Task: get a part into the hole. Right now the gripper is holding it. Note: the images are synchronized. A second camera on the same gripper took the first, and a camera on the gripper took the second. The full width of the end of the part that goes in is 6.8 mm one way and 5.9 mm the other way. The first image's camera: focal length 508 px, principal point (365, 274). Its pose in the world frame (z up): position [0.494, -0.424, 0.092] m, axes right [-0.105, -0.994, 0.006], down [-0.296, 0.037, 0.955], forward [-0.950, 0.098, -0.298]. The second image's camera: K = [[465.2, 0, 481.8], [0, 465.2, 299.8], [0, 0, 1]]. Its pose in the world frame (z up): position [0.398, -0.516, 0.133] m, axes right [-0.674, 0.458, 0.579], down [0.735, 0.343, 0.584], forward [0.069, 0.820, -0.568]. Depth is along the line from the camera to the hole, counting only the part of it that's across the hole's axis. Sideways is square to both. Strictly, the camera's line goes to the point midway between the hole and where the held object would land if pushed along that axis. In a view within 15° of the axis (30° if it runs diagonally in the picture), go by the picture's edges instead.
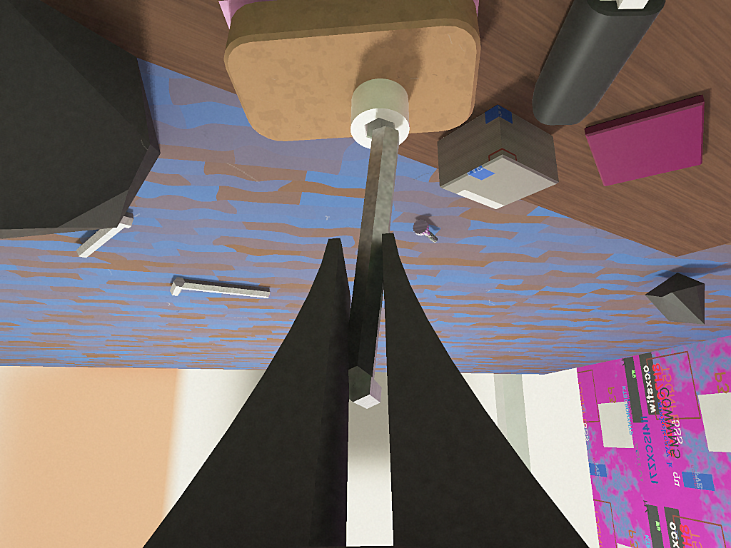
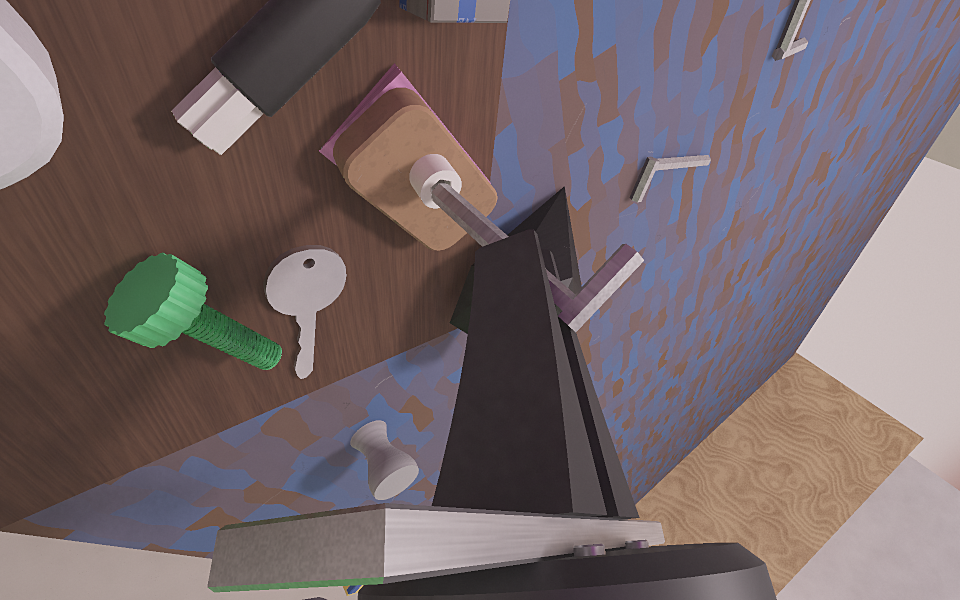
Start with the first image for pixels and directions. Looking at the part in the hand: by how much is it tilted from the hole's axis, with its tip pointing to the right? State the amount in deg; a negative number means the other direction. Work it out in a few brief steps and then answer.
Tip at (386, 133)
50 mm back along its center line: (361, 349)
If it were straight, that would be at (388, 339)
The difference has a component of 27.3 px to the left
At about 5.18 px/mm, that's 27.3 / 5.18 = 5.3 mm
Its rear end leans asin(5.3 / 50) = 6° that way, so its tip points to the right
Answer: +6
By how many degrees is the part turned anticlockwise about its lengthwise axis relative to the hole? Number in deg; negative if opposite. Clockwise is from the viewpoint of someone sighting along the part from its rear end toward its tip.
0
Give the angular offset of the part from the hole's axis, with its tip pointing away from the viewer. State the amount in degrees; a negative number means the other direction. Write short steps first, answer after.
If it were straight, the part would be seen about 47° from end-on
It's seen about 57° from end-on
Its rear end leans 57 - 47 = 10° away from the viewer, so its tip points toward the viewer
Answer: -10
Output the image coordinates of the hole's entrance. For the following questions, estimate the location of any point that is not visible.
(379, 130)
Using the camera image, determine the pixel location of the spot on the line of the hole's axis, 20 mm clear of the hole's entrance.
(380, 200)
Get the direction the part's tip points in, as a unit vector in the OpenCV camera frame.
[0.11, -0.95, 0.29]
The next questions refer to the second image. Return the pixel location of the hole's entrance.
(441, 189)
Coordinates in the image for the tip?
(439, 191)
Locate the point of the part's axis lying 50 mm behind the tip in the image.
(554, 294)
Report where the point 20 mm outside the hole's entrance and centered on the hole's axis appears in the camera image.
(470, 230)
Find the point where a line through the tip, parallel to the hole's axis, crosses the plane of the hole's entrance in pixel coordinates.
(437, 188)
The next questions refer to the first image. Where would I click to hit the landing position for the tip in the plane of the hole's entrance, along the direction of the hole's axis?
(386, 127)
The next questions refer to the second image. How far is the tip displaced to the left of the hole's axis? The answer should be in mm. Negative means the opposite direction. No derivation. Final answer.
+0.8
